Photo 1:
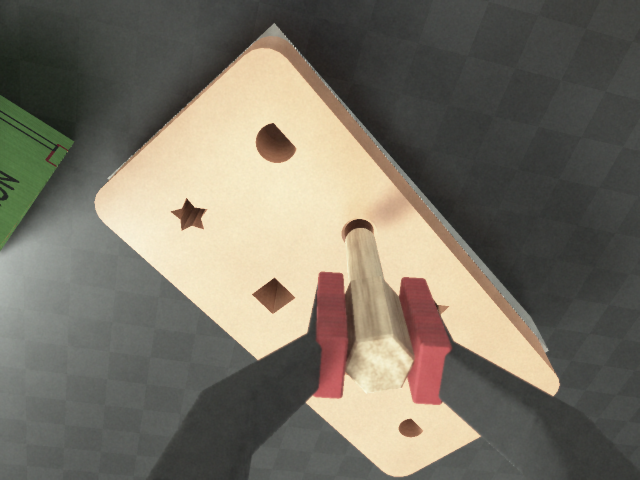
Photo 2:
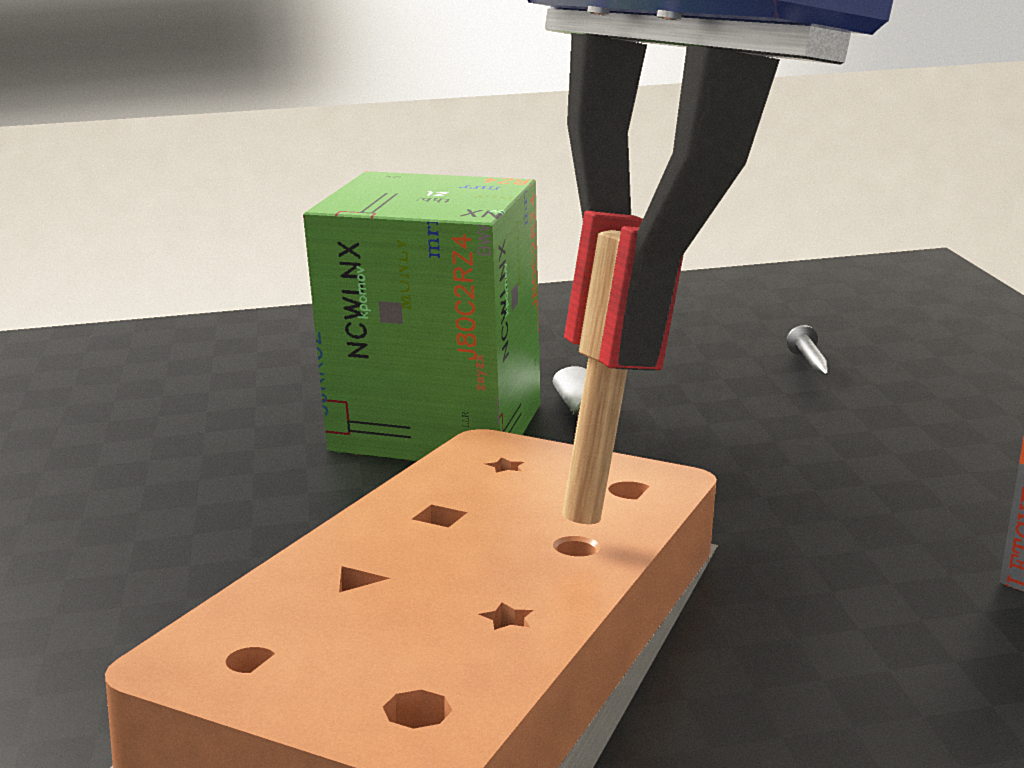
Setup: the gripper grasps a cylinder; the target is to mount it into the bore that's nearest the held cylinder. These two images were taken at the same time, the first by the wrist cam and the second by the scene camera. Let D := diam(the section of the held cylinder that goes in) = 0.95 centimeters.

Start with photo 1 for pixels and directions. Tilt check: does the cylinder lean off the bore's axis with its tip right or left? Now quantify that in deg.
left, 1°

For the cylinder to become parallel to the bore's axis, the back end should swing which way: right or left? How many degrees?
left, 1°
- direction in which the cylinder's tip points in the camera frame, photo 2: [-0.15, 0.95, 0.26]
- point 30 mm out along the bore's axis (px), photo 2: [582, 430]

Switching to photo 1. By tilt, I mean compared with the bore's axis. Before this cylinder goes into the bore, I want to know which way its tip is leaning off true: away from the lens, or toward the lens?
Away from the lens

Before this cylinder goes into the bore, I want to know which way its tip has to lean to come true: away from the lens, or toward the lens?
Toward the lens
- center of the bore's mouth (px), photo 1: [359, 233]
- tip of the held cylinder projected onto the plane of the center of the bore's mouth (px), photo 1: [359, 231]
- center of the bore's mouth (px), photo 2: [576, 546]
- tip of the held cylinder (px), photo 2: [581, 516]
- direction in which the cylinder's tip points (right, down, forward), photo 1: [0.01, -0.34, 0.94]

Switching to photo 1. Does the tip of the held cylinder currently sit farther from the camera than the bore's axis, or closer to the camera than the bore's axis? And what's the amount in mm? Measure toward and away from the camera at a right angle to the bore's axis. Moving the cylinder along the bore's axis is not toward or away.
closer, 1 mm

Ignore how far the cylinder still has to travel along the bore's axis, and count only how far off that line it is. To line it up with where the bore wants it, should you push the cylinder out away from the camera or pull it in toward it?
Push out
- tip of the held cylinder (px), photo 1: [360, 242]
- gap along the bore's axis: 8 mm
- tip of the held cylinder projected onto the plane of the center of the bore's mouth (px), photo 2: [580, 545]
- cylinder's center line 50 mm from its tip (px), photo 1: [372, 319]

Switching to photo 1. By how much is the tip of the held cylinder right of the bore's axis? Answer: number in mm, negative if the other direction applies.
0
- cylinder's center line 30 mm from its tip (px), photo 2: [601, 398]
